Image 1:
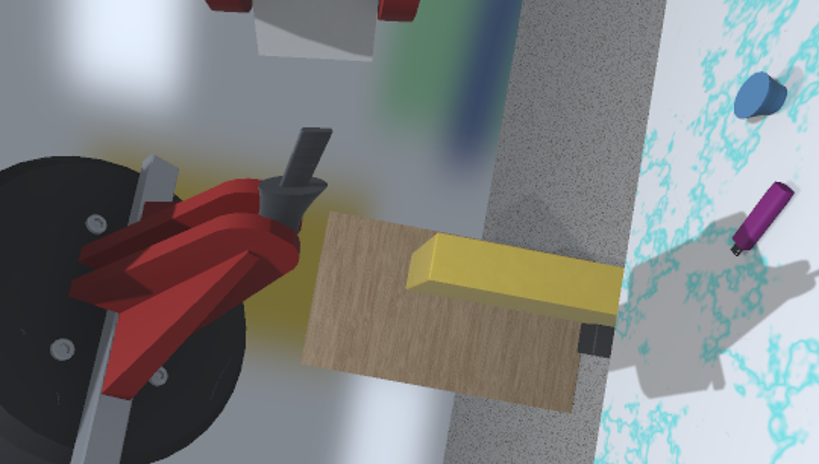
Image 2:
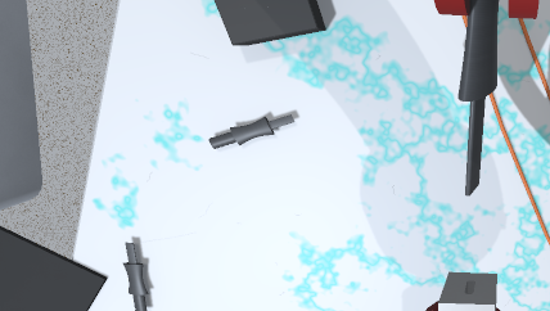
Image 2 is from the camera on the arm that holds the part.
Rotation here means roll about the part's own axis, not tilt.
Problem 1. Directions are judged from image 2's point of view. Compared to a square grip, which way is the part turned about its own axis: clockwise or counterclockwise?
Clockwise
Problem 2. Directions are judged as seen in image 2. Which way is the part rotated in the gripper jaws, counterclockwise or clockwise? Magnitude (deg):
Clockwise, 15 deg
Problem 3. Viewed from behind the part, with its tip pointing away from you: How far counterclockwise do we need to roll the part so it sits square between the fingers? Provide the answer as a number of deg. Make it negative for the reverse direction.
15
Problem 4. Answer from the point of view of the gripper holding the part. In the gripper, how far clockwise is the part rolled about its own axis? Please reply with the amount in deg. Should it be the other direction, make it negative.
15
